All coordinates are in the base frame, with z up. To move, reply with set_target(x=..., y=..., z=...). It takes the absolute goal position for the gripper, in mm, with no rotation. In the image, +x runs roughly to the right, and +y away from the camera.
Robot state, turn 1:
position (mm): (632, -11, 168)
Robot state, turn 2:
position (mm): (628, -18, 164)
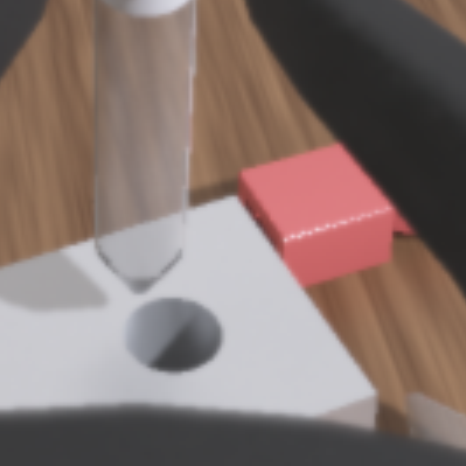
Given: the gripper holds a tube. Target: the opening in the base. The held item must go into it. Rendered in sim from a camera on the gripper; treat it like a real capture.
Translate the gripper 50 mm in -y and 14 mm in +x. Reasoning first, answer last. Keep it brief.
Now at (628, -18, 164)
Move by (14, -50, 0)
x: 628 + 14 = 642
y: -18 - 50 = -68
z: 164 + 0 = 164
Answer: set_target(x=642, y=-68, z=164)

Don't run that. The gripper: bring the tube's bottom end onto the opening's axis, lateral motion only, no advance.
set_target(x=632, y=-19, z=164)
